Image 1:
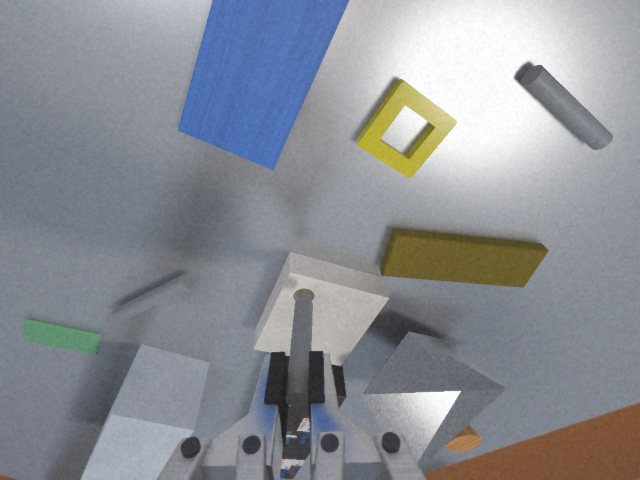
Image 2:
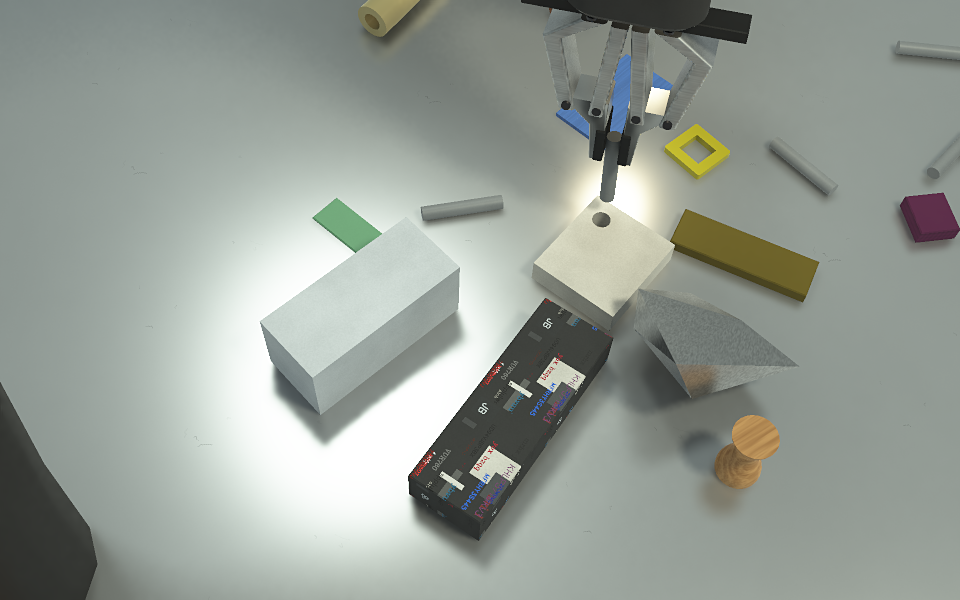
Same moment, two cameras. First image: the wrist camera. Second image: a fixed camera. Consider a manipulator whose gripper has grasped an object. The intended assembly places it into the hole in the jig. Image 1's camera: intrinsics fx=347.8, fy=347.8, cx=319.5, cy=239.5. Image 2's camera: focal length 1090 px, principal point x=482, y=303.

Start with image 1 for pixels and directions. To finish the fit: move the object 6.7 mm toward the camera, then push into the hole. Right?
Not yet. That move goes the wrong way. Swing the object's rear end 3.9° right and 4.6° away from the camera, pivoting on its leading end. Move the object 6.7 mm away from the camera. Then guide it straight in.
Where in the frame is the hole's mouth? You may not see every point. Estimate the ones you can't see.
x=303, y=296
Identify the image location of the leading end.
x=303, y=304
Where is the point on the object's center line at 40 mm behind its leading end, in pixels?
x=298, y=386
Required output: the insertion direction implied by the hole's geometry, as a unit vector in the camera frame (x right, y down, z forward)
[-0.06, -0.59, 0.81]
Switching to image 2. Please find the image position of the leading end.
x=607, y=197
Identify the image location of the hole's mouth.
x=601, y=219
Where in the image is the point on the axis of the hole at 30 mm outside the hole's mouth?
x=608, y=185
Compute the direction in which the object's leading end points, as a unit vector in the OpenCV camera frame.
[0.01, 0.59, 0.81]
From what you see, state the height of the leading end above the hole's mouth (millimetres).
11.8 mm
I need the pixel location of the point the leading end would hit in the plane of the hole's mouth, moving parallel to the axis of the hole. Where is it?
x=604, y=210
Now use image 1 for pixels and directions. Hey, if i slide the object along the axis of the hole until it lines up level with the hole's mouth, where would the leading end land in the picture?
x=303, y=285
